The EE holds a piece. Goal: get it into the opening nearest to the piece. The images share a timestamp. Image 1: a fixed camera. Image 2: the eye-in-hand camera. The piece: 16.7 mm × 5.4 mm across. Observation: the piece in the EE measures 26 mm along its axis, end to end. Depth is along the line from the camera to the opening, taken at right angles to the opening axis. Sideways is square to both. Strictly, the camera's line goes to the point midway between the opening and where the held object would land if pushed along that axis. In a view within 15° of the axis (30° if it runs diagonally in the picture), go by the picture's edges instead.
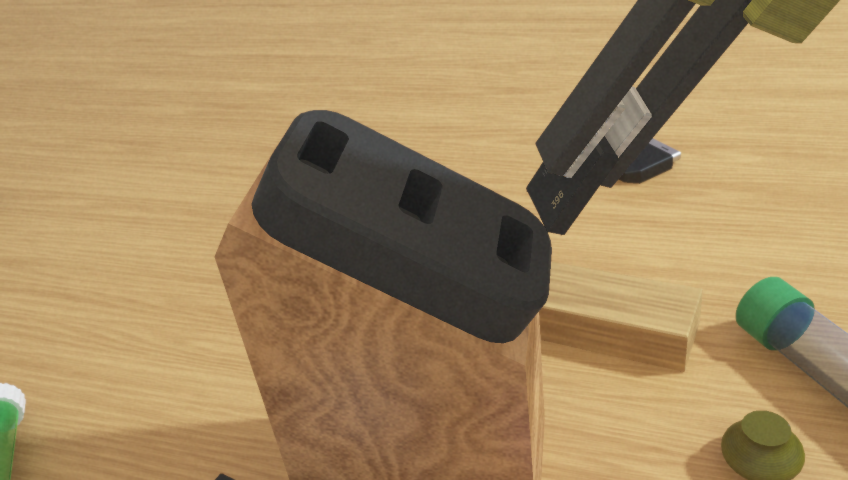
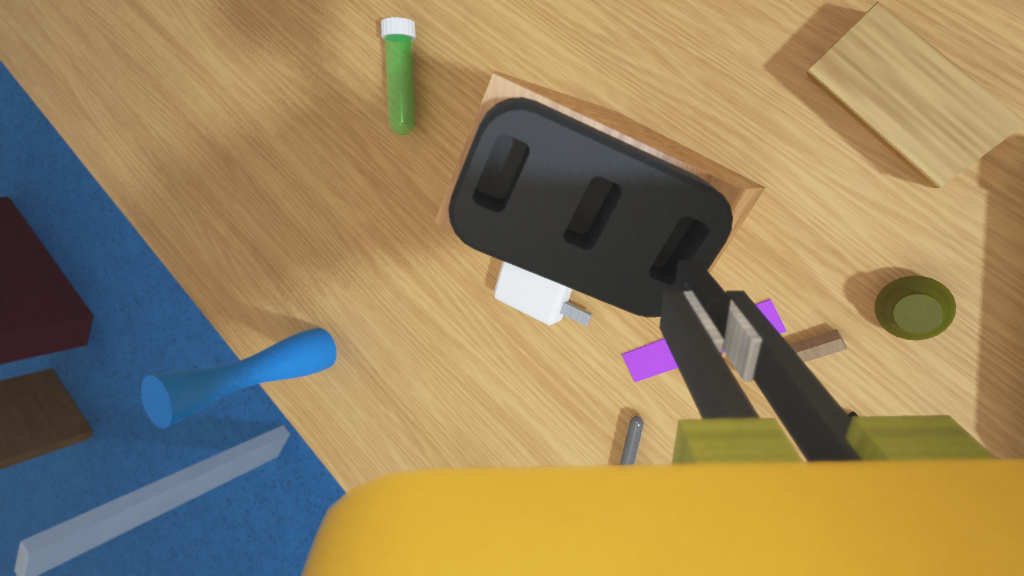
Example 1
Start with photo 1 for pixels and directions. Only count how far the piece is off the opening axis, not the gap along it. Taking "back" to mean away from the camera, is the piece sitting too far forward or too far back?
too far forward
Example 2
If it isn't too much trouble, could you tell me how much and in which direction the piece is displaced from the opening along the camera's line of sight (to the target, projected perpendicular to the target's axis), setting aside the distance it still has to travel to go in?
5 mm toward the camera
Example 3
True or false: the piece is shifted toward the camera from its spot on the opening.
True
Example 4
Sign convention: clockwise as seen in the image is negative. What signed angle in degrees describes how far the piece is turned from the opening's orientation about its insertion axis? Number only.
25
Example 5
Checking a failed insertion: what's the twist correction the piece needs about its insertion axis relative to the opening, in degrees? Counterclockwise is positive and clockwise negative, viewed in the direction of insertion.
-25°
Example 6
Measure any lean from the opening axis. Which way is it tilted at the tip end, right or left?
right
